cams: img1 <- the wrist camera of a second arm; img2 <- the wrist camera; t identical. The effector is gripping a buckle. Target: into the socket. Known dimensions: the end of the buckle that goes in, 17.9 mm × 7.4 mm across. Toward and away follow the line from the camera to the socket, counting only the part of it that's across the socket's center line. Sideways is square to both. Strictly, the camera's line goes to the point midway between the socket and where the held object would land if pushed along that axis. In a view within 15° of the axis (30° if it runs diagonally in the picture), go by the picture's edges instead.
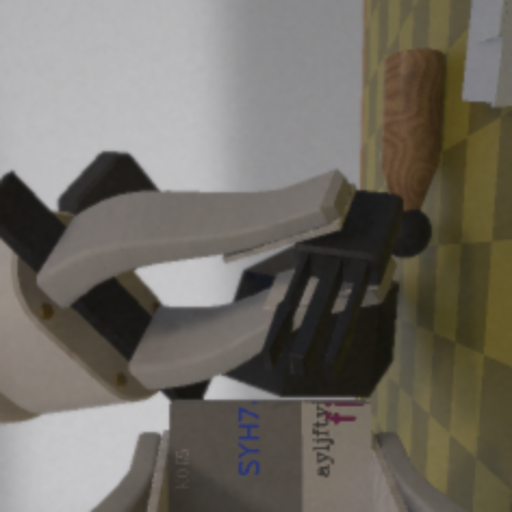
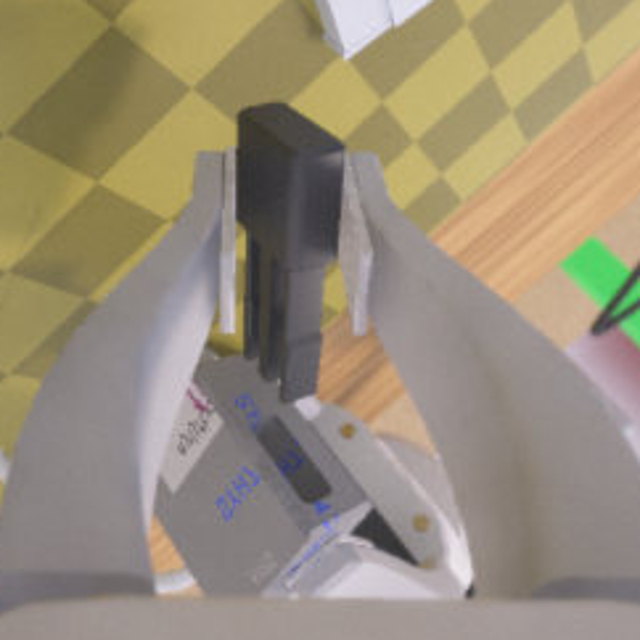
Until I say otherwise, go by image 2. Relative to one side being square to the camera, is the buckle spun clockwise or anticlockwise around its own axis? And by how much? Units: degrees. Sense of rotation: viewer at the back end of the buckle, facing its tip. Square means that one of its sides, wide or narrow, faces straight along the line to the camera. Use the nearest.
Anticlockwise, 31°
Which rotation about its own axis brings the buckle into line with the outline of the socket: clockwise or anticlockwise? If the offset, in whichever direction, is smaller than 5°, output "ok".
Anticlockwise
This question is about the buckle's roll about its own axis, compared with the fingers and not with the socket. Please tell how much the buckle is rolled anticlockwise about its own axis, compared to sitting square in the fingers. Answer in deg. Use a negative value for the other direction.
27
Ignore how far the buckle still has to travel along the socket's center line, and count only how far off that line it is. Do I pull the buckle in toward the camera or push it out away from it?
Pull it in toward the camera, 5.2 mm.
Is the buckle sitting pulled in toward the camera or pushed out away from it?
Pushed out away from the camera, 5.2 mm.
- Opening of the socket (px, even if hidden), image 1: [242, 411]
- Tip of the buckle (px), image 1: [297, 366]
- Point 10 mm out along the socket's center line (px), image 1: [242, 367]
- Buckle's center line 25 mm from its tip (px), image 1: [330, 283]
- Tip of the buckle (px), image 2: [279, 374]
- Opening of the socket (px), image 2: [290, 457]
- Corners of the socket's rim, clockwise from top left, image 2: [245, 422], [275, 412], [336, 492], [306, 507]
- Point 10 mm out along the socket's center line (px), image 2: [316, 424]
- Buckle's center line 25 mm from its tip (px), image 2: [283, 265]
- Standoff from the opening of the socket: 10.0 mm
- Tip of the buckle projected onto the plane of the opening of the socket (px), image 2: [255, 406]
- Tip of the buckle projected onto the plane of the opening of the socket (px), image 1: [298, 410]
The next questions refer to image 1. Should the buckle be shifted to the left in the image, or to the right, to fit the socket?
It should be shifted to the left.
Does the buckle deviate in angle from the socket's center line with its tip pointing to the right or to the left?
Left
